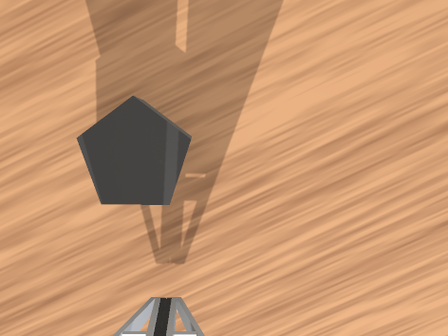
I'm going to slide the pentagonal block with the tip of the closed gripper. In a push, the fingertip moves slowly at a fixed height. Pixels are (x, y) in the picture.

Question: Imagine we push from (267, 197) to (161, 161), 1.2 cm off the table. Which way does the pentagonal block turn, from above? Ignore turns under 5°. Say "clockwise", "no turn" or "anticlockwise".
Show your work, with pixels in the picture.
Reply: In the picture, it goes mostly left.
The center of mass is at (139, 154).
The push's line passes through the center of mass.
Pushing left, through the center of mass, slides it with almost no turn.
Answer: no turn
